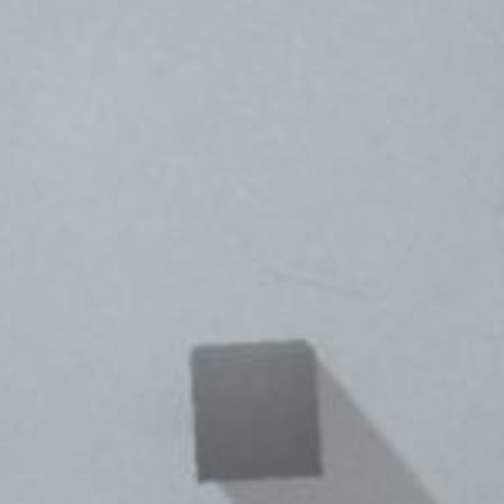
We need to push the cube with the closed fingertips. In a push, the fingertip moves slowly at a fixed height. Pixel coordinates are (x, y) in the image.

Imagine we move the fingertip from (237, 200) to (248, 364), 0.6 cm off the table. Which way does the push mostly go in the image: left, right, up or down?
down

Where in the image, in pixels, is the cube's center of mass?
(253, 407)

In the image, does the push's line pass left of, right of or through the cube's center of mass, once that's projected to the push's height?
Through it

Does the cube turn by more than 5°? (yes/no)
no
